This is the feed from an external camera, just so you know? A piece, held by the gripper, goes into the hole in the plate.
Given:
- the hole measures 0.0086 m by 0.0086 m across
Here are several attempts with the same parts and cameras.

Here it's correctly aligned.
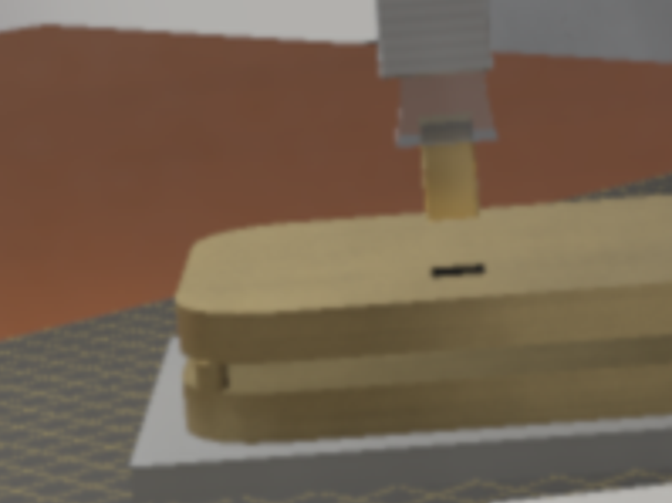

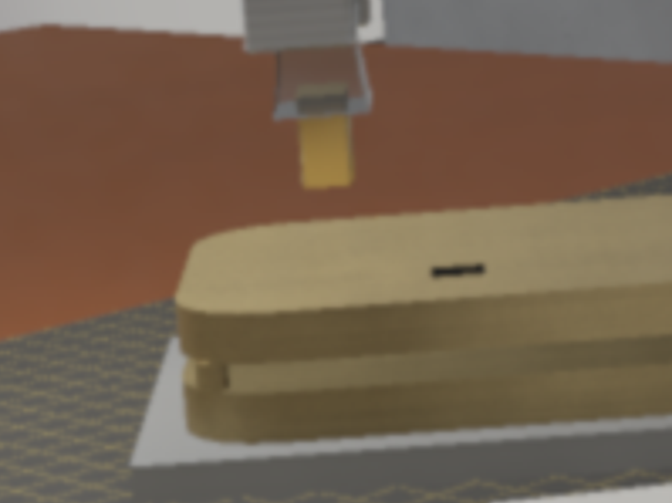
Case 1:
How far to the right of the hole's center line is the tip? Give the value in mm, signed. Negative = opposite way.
-19.1
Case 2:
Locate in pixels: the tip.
(329,180)
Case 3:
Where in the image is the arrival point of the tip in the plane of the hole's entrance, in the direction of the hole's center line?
(335,253)
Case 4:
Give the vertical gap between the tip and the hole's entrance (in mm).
11.9

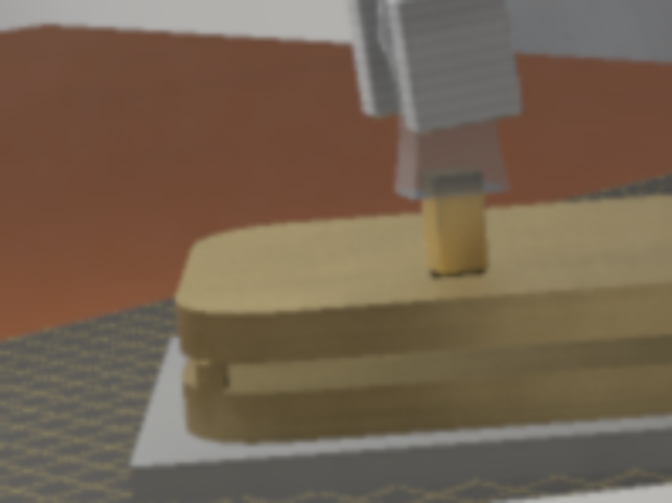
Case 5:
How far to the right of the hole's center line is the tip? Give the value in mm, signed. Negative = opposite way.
0.0
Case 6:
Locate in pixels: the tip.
(457,268)
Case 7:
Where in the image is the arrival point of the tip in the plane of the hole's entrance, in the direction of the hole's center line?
(457,270)
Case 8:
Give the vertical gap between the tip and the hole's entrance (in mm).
0.3

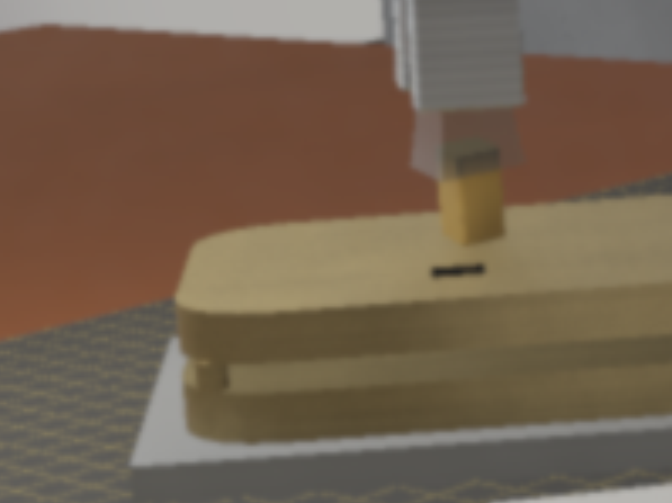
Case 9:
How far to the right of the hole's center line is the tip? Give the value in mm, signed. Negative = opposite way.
3.1
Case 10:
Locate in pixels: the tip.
(474,235)
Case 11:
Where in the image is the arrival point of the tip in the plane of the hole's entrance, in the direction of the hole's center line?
(474,240)
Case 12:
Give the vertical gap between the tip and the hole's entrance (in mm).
0.9

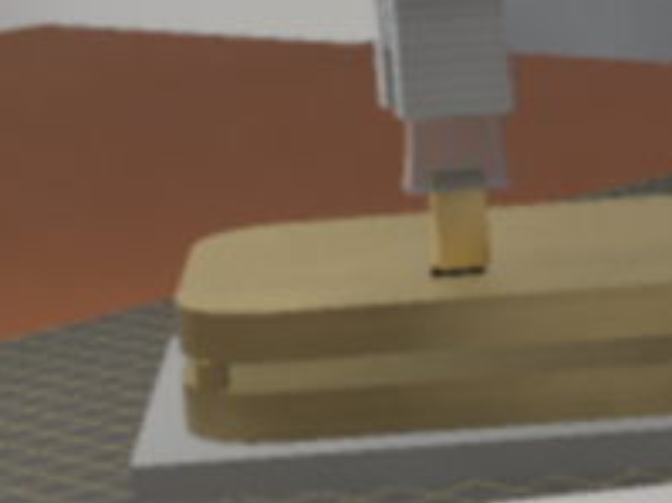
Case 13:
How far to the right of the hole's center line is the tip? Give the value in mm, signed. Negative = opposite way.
0.8
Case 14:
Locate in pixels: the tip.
(462,264)
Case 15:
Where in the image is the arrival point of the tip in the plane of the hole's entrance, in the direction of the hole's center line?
(463,271)
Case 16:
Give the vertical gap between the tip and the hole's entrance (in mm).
1.1

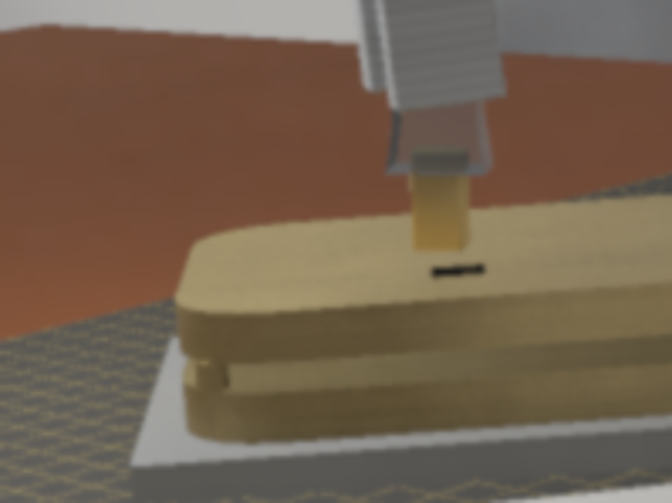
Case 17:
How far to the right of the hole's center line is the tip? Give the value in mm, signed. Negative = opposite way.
-2.2
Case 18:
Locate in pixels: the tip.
(441,246)
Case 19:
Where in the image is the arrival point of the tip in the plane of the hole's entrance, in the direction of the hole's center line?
(443,271)
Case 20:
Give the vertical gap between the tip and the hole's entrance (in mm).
3.9

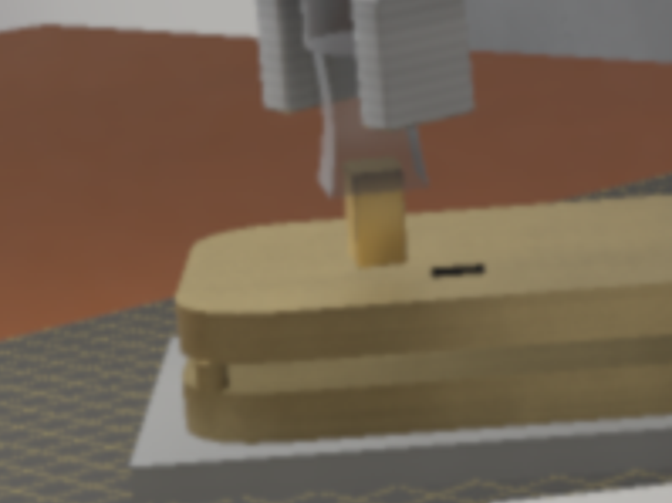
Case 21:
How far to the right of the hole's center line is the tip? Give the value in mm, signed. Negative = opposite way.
-12.2
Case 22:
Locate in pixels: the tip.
(378,259)
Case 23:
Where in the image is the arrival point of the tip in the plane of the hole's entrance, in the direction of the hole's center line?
(379,275)
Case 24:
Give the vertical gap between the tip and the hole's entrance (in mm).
2.4
